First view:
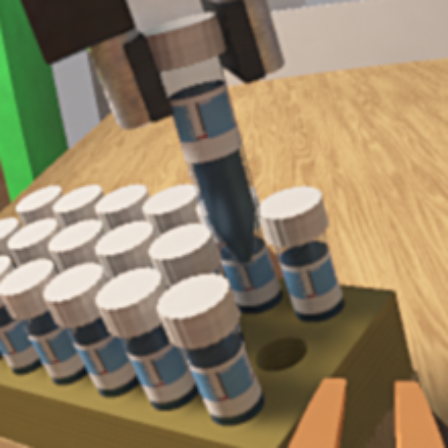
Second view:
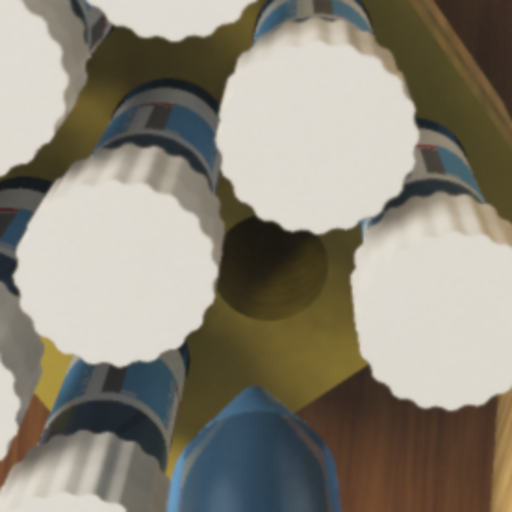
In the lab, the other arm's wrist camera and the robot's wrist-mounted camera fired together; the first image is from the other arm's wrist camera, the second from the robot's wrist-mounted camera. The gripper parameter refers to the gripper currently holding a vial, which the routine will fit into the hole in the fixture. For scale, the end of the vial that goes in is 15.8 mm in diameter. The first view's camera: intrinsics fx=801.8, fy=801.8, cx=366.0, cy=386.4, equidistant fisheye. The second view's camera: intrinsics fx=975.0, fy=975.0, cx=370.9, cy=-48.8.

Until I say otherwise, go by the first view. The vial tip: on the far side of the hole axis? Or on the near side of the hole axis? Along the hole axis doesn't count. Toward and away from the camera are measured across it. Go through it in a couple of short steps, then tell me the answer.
The first view: leading end at (246, 263), hole at (281, 354)
The second view: leading end at (254, 403), hole at (270, 267)
Let g be the gap along the axis, d the offset away from the first view's camera, and s the offset to the right in the first view
s ≈ -0.9 mm
In the first view it looks 27.5 mm out along the axis: 0.82 g + 0.57 d = 27.5
In the second view it looks 14.2 mm out along the axis: 0.46 g - 0.88 d + 0.12 s = 14.2
Solving: g = 32.9 mm, d = 0.9 mm
Final answer: far side

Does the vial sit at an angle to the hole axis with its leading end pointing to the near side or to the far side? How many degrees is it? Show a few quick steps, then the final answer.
Leading end at (246, 263)
50 mm back along its center line: (198, 95)
If it were straight, that would be at (192, 100)
The difference has a component of 3.1 px to the far side
At about 1.02 px/mm, that's 3.1 / 1.02 = 3.0 mm
Its tail end leans asin(3.0 / 50) = 3° that way, so its leading end points to the near side
Final answer: 3° to the near side

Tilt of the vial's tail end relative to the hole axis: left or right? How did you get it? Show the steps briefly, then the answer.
Leading end at (246, 263)
50 mm back along its center line: (198, 95)
If it were straight, that would be at (192, 100)
The difference has a component of 7.0 px right
At about 3.92 px/mm, that's 7.0 / 3.92 = 1.8 mm
Its tail end leans asin(1.8 / 50) = 2° that way, so its leading end points left
Final answer: right

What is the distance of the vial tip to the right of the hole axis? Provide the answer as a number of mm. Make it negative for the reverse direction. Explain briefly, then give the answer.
Leading end at (246, 263), hole at (281, 354)
Gap along the axis ≈ 32.8 mm
Pushed straight in, it lands at (277, 353)
Its miss has a component of 2.9 px left
Scale that way ≈ 3.29 px/mm
Offset = 2.9 / 3.29 = 0.9 mm
Final answer: -0.9
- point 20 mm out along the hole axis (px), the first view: (262, 300)
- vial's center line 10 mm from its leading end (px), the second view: (254, 460)
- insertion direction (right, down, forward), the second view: [-0.07, -0.17, 0.98]
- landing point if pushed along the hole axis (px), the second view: (265, 259)
